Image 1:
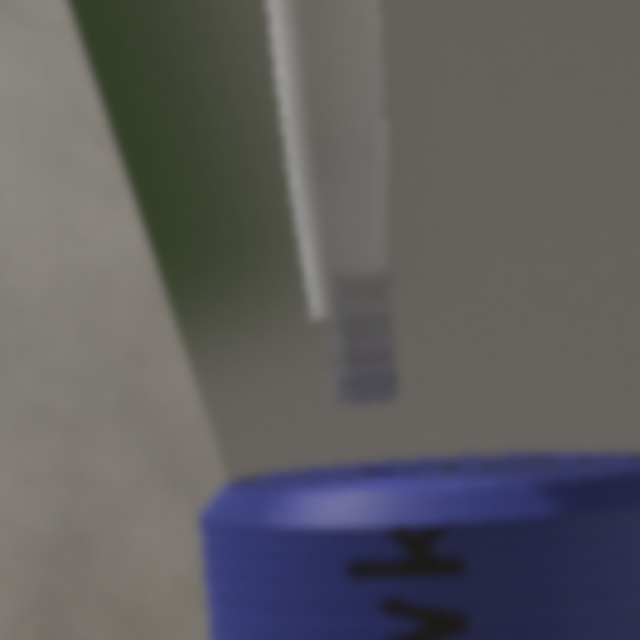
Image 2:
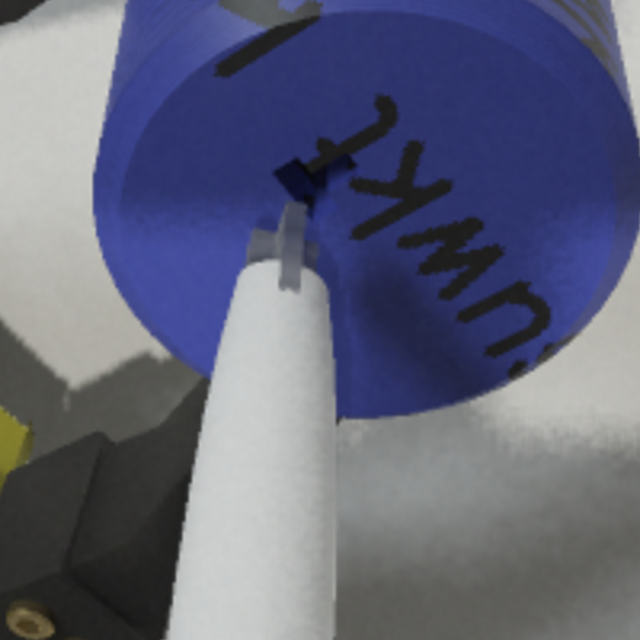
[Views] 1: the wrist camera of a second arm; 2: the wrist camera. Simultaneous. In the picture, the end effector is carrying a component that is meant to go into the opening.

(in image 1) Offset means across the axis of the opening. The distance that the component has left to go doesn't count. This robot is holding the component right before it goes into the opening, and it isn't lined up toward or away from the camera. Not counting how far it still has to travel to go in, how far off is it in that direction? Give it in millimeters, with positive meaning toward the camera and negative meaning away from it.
+2 mm
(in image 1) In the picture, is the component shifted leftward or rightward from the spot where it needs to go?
It's shifted leftward.
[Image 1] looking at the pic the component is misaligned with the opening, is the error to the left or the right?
to the left
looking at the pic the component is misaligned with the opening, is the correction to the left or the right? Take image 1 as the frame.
to the right
